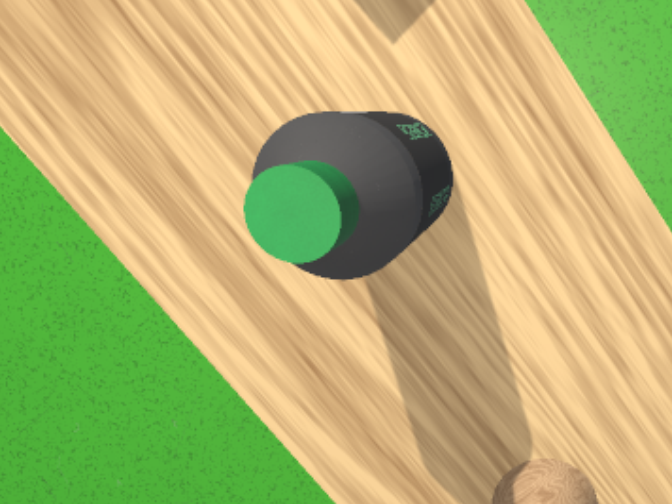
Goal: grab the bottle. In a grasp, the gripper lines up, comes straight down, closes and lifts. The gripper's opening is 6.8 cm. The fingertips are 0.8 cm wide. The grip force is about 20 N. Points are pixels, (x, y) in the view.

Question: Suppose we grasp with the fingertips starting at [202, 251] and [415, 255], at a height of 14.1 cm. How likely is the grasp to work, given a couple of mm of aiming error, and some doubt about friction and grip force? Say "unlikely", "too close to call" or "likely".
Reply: too close to call
